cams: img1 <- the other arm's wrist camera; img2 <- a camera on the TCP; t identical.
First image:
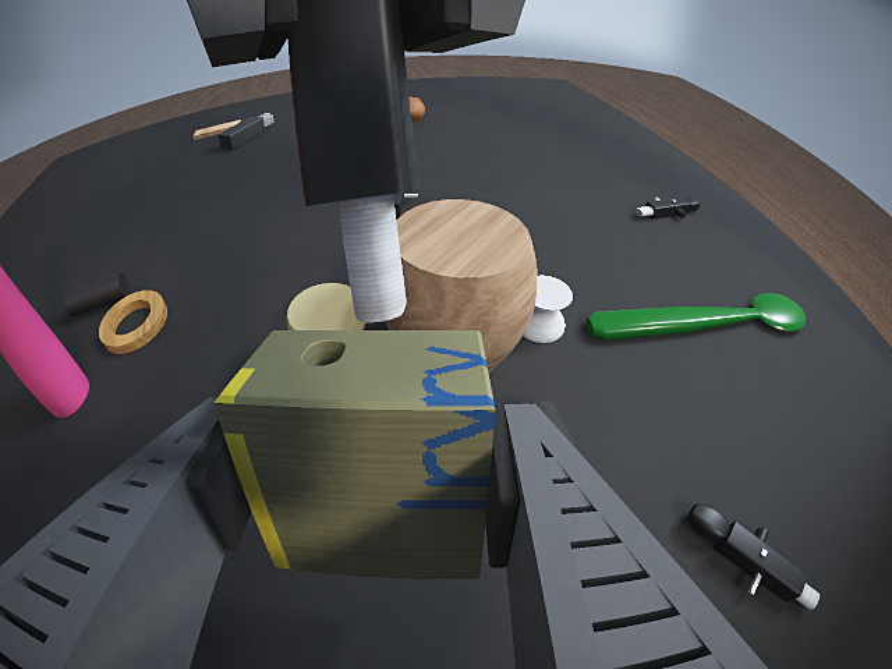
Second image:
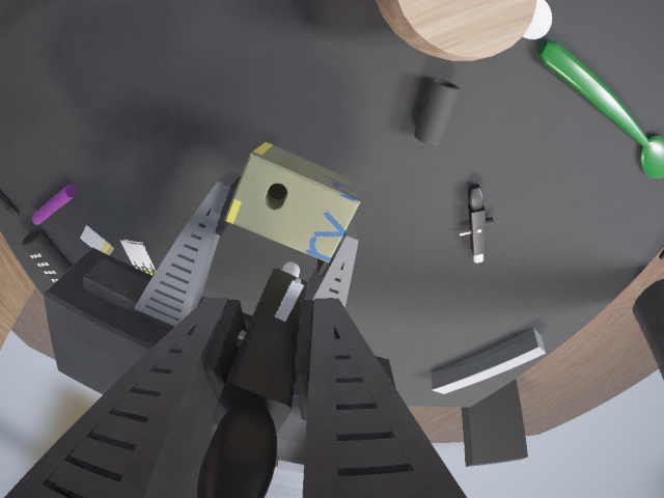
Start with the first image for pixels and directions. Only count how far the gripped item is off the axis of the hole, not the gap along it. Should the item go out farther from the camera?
Yes

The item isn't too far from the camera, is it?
No, it isn't.

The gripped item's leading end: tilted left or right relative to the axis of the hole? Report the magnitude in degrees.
Right, 5°

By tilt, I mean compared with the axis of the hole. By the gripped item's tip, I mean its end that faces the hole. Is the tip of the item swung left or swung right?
It's swung right.

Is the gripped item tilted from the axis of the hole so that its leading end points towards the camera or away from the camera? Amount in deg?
Towards, 5°

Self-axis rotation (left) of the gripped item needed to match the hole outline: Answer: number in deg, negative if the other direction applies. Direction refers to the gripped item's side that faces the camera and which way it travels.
-1

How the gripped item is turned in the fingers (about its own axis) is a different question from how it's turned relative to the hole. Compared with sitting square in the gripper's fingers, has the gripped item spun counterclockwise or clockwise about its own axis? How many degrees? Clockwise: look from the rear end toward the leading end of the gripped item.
Clockwise, 27°
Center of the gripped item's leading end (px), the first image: (382, 310)
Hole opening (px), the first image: (323, 351)
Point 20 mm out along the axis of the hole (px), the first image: (308, 194)
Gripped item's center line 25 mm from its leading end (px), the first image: (348, 27)
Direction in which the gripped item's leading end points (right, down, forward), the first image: [0.10, 0.94, 0.34]
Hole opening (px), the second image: (275, 196)
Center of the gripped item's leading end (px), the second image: (289, 273)
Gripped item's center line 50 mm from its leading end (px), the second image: (242, 443)
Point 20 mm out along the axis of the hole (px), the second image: (266, 222)
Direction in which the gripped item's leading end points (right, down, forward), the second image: [0.00, -0.31, 0.95]
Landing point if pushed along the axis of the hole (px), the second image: (291, 254)
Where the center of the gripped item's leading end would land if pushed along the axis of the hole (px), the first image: (389, 413)

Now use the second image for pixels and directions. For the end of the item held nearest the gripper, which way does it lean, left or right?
left
